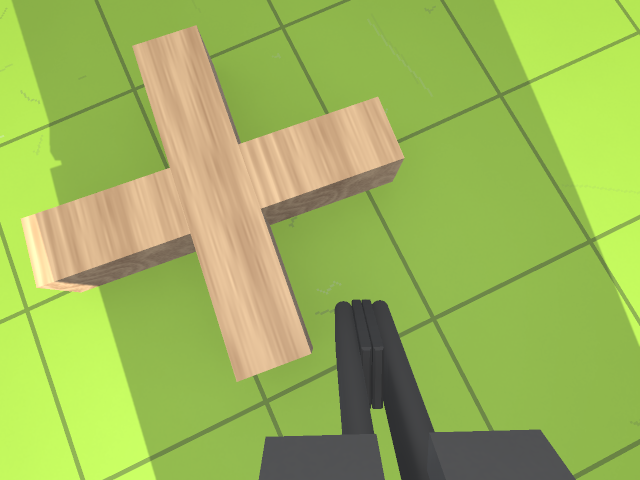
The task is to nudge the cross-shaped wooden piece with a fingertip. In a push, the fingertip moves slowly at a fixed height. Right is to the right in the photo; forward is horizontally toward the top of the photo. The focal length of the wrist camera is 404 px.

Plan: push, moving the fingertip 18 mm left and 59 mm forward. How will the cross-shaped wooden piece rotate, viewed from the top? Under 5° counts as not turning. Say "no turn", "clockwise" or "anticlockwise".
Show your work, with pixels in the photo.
The push goes from (360, 325) to (296, 117).
In the photo, it goes mostly up.
The center of mass is at (223, 198).
The push's line passes right of the center of mass.
Pushing up, right of the center of mass, turns it counterclockwise.
Answer: anticlockwise
